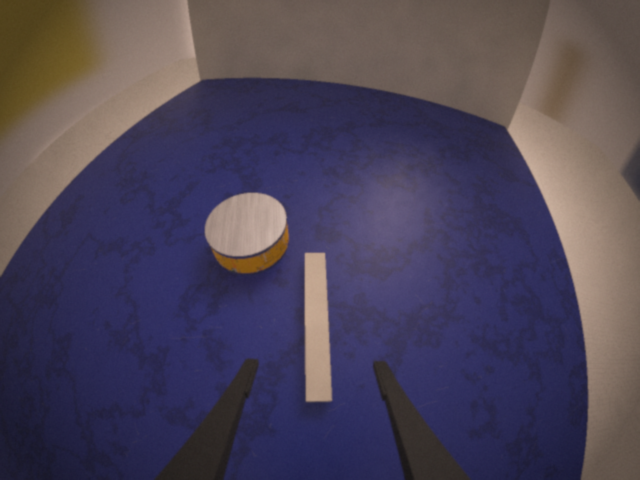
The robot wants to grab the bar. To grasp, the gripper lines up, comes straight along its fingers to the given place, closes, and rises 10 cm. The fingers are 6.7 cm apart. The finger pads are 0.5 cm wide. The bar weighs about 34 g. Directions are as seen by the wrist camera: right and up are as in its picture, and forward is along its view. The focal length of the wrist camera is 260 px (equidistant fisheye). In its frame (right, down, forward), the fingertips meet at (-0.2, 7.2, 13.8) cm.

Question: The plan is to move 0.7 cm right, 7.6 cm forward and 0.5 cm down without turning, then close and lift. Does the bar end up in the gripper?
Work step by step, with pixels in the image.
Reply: Open fingertips: (286, 328) and (364, 329)
Their height above the table: 0.9 cm
Way in: clear.
The fingers overlap it by 1.0 cm from their tips.
Width at the pads: 2.0 cm
Once gripped, the pads press on it about 5° from head-on.
Weight: about 34 g
Center of mass: (316, 322)
The pads can hold that.
Answer: Yes
